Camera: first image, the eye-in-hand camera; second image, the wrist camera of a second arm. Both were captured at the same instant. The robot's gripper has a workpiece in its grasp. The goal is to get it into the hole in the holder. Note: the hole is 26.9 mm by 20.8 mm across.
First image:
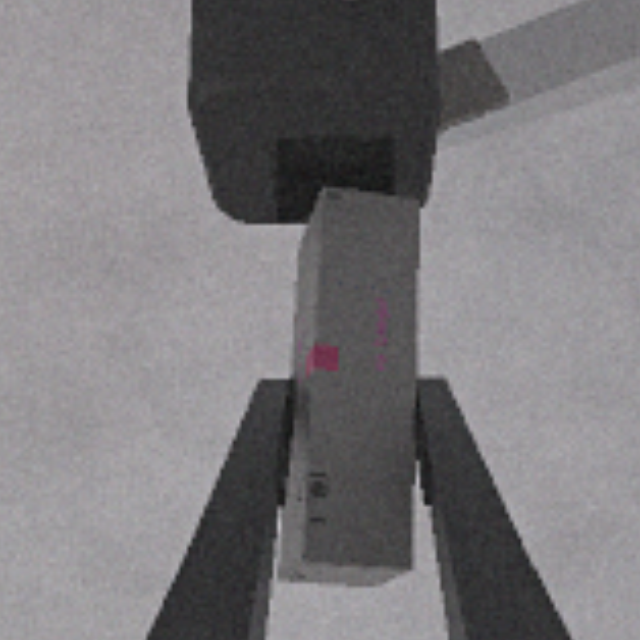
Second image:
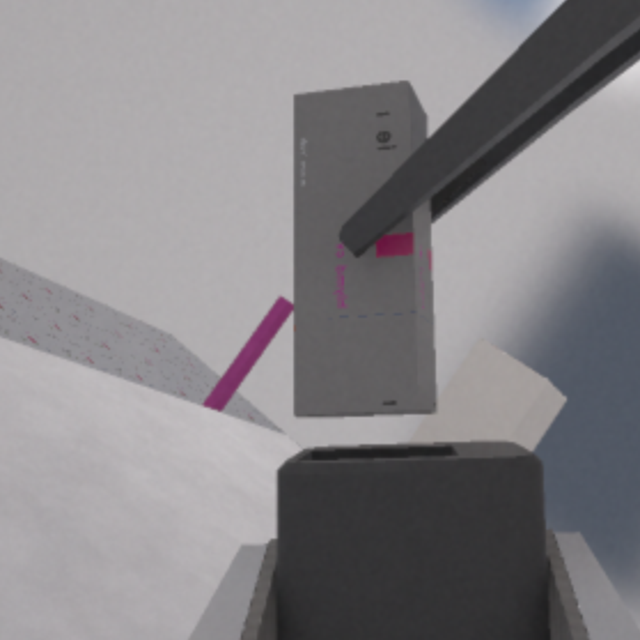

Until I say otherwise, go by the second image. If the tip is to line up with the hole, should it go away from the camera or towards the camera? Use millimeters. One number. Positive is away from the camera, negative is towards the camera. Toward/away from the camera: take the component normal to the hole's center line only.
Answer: 3.4
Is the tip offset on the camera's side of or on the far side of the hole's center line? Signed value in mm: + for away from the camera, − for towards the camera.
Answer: -3.4
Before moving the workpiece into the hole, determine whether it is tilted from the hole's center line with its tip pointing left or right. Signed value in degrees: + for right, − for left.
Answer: 0
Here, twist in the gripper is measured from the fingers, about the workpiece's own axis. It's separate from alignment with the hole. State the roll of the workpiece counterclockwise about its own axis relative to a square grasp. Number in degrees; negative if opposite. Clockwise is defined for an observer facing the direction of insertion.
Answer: -13
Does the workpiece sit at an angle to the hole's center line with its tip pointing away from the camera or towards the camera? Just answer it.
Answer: towards
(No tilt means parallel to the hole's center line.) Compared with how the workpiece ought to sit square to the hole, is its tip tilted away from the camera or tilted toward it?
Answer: Toward it
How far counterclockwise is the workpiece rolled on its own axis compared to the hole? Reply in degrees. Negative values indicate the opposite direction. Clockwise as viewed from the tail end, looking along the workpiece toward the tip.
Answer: -13
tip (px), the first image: [356, 221]
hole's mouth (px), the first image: [335, 180]
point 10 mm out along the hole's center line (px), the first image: [335, 234]
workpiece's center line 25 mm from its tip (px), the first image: [350, 364]
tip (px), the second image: [368, 415]
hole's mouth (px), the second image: [380, 452]
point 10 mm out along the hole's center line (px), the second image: [379, 396]
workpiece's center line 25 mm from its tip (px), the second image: [365, 274]
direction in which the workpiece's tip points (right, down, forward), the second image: [0.03, 0.98, -0.17]
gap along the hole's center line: 6.8 mm
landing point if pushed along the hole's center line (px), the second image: [369, 454]
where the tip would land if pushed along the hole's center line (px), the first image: [355, 185]
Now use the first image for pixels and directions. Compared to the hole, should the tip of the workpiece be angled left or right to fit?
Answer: Left.
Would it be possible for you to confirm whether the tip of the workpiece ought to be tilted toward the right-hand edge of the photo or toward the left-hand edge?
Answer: It ought to be tilted toward the left-hand edge.
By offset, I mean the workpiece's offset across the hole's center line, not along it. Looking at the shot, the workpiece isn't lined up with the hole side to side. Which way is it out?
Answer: Right
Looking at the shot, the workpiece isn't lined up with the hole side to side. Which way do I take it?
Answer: Left
